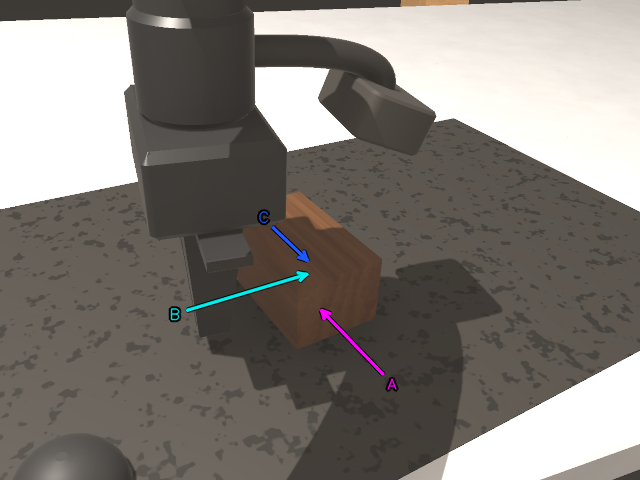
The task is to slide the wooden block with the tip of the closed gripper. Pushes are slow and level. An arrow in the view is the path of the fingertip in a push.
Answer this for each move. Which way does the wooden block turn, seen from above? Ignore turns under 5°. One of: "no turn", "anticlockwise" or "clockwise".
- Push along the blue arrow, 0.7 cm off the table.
clockwise
